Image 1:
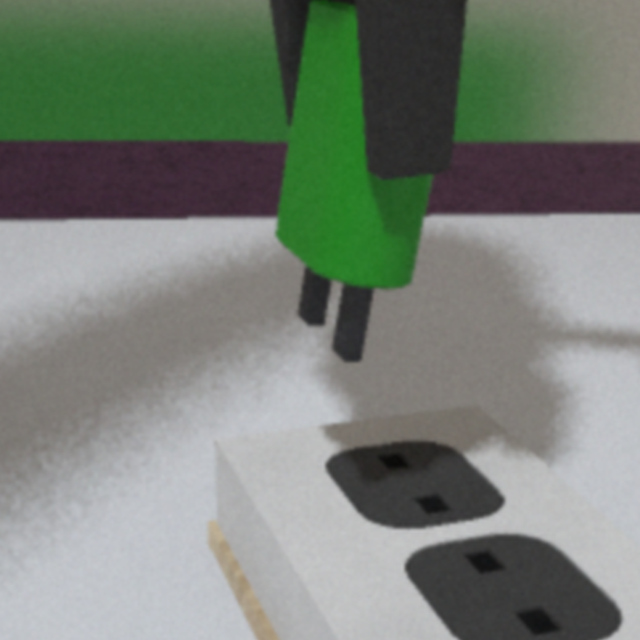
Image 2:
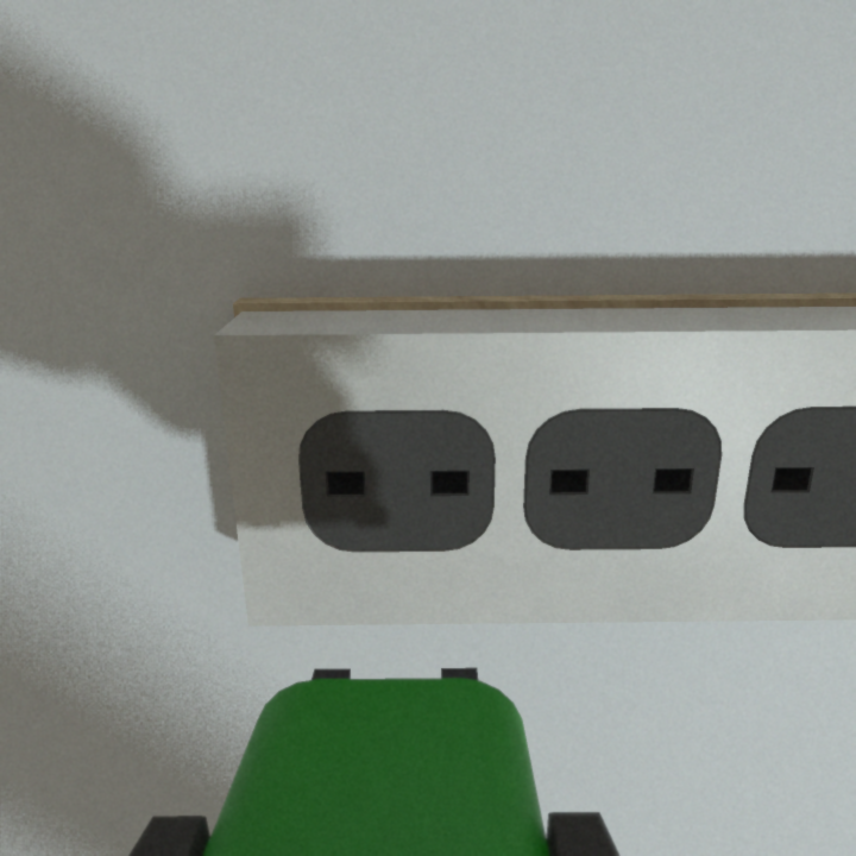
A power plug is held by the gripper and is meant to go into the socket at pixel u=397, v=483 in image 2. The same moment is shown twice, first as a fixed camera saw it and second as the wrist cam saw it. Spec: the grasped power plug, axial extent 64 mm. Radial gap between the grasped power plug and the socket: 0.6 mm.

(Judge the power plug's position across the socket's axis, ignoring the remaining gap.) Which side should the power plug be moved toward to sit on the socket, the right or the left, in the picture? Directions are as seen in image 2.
left

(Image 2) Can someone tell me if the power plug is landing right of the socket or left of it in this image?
It's landing right of it.

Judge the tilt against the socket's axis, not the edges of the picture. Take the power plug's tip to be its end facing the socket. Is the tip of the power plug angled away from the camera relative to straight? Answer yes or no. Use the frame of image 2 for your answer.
yes

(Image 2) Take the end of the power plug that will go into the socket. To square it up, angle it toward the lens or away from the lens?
Toward the lens

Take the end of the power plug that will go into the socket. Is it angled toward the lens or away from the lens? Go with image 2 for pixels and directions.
Away from the lens

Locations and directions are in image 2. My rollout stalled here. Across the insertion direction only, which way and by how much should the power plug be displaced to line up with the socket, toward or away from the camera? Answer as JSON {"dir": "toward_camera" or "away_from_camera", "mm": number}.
{"dir": "toward_camera", "mm": 20}
